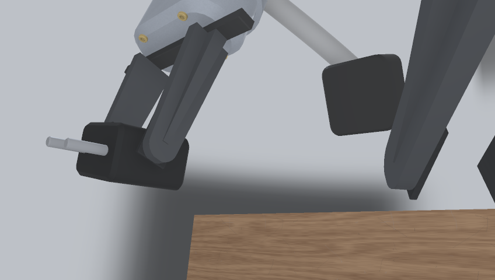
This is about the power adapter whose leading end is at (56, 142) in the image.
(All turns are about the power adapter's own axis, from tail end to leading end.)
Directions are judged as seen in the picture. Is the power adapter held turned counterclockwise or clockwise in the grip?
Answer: clockwise
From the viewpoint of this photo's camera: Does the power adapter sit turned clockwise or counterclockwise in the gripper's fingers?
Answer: clockwise
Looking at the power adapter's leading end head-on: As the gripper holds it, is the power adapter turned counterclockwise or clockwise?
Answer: clockwise
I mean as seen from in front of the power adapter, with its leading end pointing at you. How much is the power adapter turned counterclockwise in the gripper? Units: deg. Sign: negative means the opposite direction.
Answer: -11
